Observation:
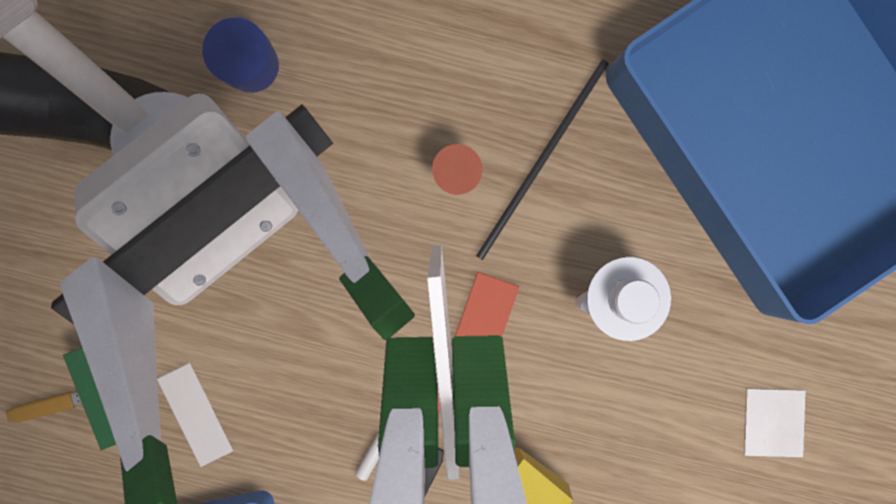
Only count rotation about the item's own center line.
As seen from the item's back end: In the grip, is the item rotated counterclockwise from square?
yes
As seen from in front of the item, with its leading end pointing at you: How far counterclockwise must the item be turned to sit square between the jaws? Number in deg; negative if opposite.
4
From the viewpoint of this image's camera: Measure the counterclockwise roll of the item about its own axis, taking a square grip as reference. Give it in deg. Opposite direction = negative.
4
